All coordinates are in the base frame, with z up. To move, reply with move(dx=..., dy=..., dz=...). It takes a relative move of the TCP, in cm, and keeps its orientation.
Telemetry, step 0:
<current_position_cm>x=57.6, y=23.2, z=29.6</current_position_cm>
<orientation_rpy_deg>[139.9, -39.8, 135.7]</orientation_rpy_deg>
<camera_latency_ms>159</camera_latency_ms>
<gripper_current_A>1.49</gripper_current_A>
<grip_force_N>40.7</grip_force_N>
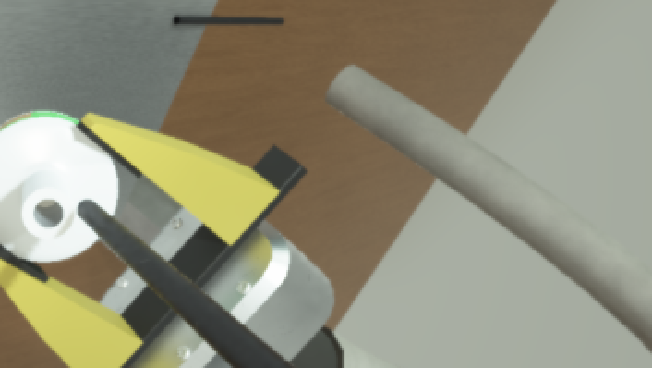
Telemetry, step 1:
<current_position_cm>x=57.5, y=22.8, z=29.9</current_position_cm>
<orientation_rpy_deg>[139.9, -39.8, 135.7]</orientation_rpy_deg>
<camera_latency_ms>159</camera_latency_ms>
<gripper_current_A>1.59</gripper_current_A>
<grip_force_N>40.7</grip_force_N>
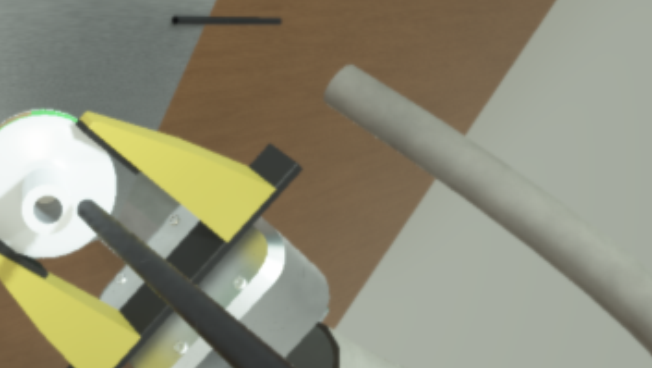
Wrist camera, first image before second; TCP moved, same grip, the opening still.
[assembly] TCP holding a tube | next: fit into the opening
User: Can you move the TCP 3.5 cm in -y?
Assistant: move(dx=0.0, dy=-3.5, dz=0.0)
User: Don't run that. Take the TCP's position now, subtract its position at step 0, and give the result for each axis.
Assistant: x=-0.1, y=-0.4, z=0.3
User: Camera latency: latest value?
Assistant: 159 ms
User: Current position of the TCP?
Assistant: x=57.5, y=22.8, z=29.9
